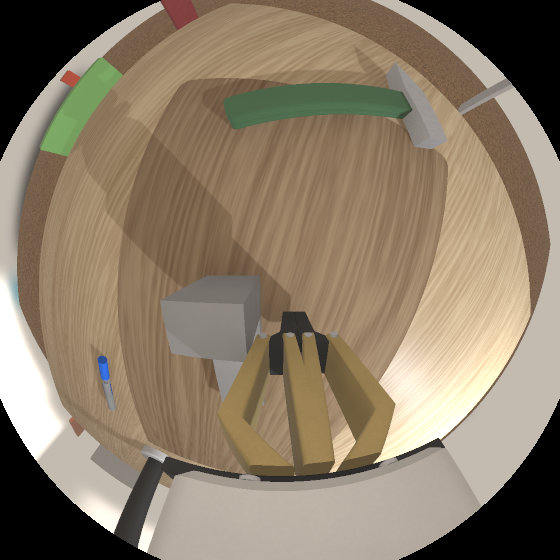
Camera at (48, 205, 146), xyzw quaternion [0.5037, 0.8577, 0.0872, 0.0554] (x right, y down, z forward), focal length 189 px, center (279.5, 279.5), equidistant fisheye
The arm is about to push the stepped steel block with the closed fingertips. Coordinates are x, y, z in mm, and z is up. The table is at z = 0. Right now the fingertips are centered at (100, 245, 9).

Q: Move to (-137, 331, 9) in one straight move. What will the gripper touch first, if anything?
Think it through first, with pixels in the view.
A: Path of the gripper's tip: (293, 324) to (460, 167)
Height above the table: 9 mm to 9 mm
Nothing is in the way.
Answer: Nothing

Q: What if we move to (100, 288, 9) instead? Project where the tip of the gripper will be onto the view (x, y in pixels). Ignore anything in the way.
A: (335, 345)

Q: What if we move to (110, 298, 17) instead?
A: (340, 363)
